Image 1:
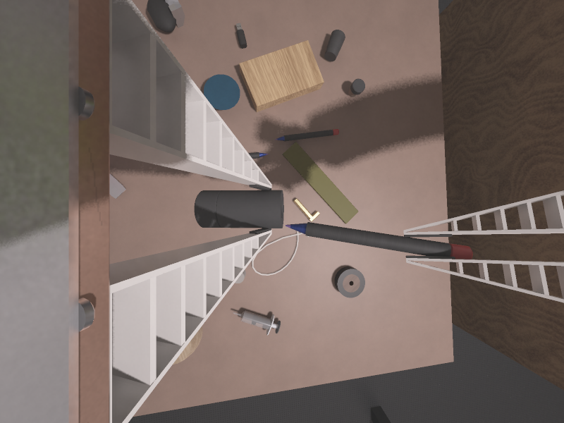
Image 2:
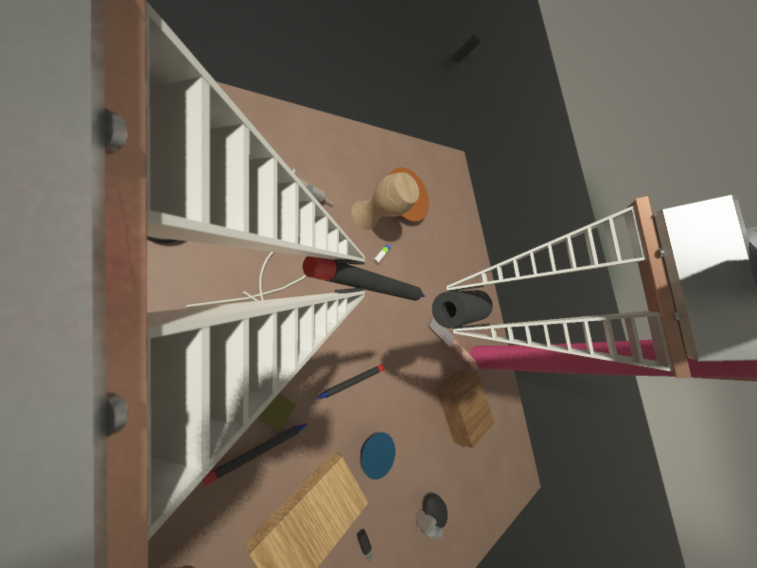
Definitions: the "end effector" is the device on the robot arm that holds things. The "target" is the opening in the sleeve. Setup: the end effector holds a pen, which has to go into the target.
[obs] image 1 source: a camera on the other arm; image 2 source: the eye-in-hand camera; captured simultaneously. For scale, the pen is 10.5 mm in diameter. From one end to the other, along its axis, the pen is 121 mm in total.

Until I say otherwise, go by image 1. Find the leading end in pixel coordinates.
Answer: [285, 225]
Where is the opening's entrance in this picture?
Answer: [282, 209]
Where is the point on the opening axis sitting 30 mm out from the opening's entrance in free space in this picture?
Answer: [325, 209]
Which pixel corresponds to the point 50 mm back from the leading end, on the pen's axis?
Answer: [352, 236]
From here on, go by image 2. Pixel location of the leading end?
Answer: [424, 296]
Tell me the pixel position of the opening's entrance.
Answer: [448, 310]
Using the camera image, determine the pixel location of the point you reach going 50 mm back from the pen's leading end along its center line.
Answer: [392, 287]
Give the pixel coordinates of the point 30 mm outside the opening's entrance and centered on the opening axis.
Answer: [427, 313]
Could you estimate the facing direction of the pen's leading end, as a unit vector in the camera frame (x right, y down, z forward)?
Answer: [0.54, 0.15, 0.83]
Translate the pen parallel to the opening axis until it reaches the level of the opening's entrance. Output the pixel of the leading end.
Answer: [425, 296]
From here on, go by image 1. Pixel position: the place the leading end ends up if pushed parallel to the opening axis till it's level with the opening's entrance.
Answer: [284, 225]
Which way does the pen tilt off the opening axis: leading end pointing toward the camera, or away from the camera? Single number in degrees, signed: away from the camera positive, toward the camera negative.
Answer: 8
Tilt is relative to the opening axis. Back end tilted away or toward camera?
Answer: toward
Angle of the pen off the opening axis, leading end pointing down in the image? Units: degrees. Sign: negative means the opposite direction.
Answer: -8
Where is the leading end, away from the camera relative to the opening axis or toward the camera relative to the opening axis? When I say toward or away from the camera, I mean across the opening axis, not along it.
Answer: Away
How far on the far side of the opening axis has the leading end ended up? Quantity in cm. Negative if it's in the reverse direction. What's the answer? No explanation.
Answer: 1.76
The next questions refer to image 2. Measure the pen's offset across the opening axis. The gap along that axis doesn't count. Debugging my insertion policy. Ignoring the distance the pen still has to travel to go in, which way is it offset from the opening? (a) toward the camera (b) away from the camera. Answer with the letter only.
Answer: b
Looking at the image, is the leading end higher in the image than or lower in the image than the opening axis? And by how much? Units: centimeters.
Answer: Higher, 1.24 cm
